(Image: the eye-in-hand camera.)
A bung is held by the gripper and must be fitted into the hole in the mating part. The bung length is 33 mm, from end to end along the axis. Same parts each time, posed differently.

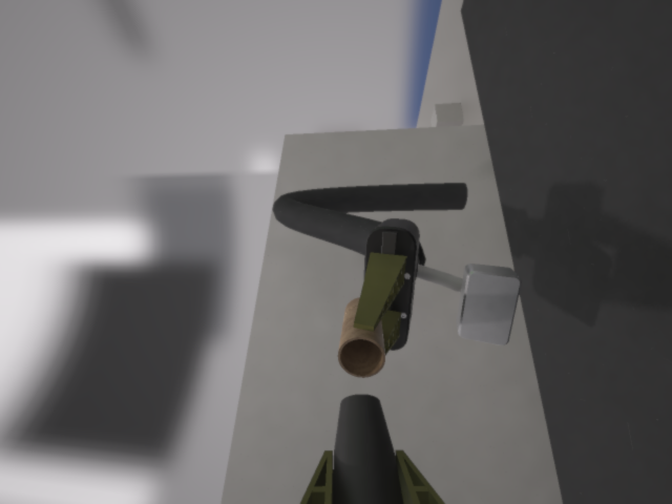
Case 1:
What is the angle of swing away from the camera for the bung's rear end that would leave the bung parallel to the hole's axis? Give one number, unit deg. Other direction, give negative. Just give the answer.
-22.1
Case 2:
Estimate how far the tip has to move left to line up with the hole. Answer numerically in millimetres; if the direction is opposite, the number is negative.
0.1

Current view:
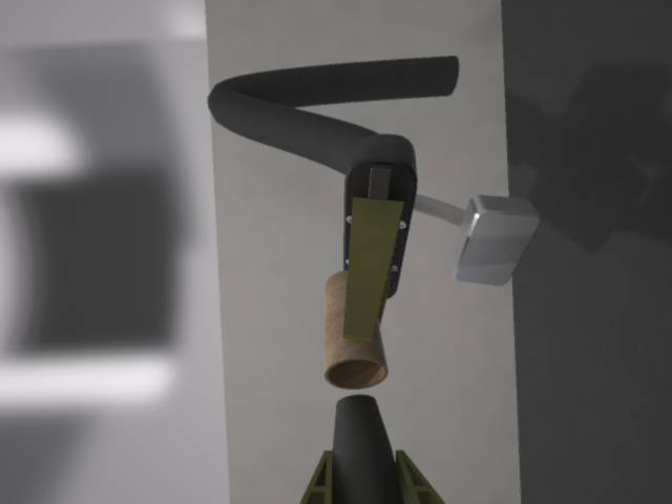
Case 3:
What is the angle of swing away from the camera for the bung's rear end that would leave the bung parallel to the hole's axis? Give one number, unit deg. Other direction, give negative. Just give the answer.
-1.0
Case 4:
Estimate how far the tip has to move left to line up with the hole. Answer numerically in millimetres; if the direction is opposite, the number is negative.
-1.1

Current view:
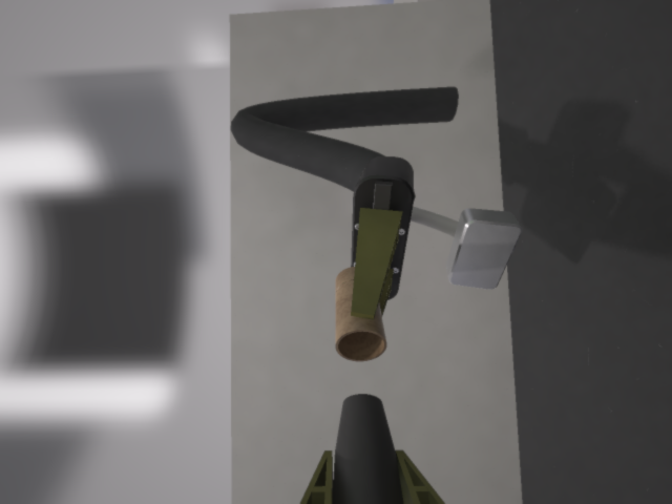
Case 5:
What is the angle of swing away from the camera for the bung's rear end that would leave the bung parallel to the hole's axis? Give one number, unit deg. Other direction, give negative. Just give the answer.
0.3
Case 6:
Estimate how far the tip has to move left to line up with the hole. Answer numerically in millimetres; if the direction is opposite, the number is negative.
-1.6

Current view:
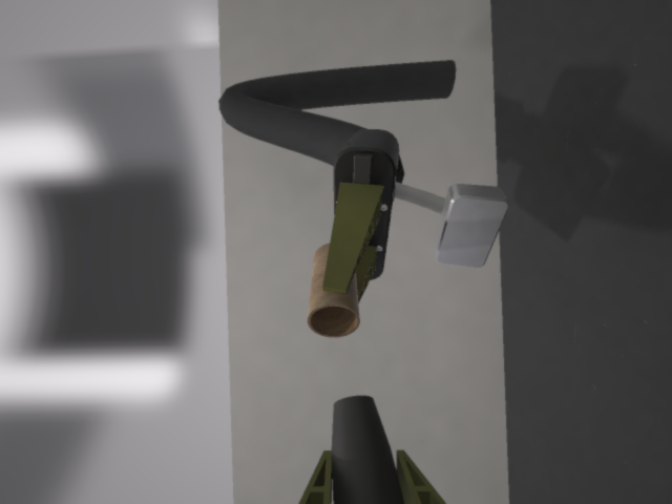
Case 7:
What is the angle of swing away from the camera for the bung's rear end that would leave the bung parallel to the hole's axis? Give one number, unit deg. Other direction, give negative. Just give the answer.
-6.8
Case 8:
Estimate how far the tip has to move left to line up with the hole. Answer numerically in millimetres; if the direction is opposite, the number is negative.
7.7

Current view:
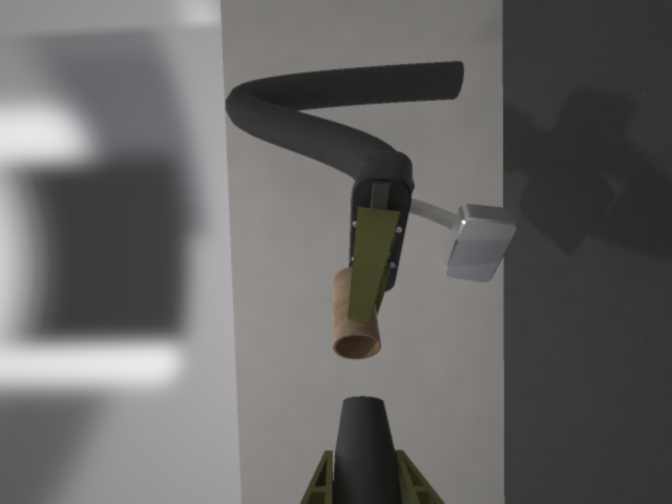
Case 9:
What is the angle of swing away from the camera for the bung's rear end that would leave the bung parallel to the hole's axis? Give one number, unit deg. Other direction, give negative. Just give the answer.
-6.4
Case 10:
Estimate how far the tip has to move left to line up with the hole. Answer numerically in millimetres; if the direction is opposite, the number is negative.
1.0

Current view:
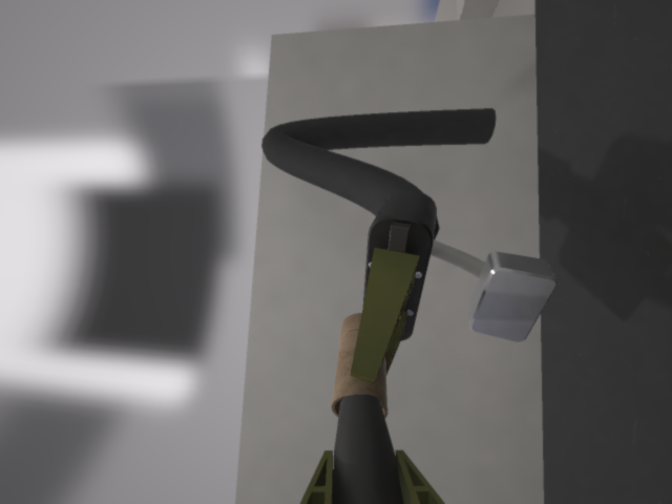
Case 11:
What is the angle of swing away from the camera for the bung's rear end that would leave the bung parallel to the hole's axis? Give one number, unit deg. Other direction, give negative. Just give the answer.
-5.0
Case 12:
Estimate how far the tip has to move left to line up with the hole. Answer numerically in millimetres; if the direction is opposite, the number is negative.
0.3

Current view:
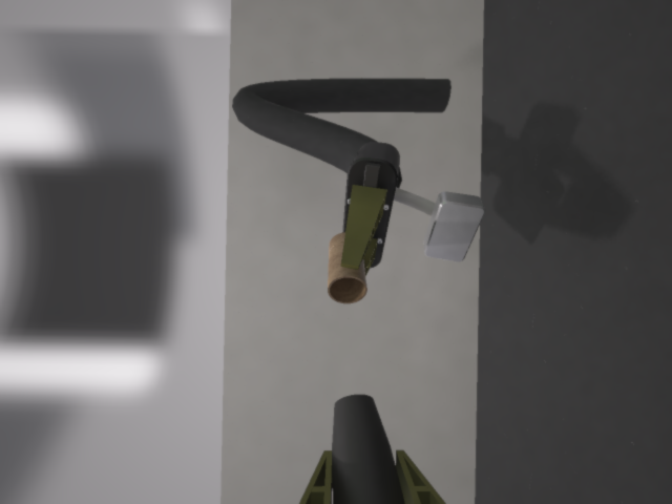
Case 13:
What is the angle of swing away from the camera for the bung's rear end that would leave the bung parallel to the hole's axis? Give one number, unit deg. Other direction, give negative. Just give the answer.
-0.8
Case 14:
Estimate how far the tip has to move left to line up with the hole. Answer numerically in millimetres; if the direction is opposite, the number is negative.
0.5

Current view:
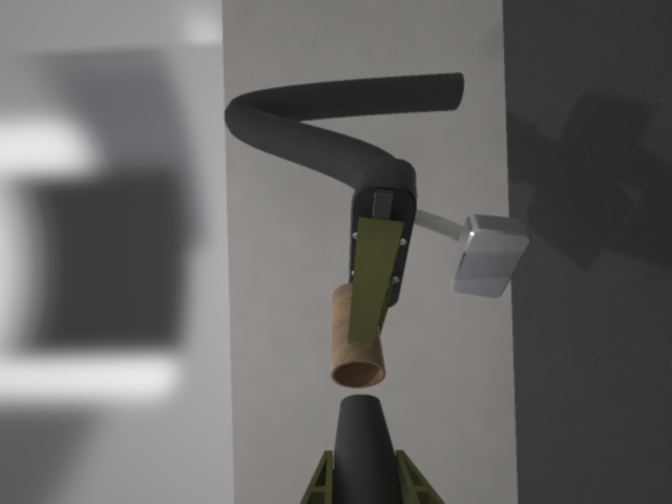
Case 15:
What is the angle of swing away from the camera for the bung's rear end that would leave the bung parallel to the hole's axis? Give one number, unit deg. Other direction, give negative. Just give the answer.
0.0
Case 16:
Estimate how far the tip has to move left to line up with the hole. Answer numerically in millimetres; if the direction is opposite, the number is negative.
0.0
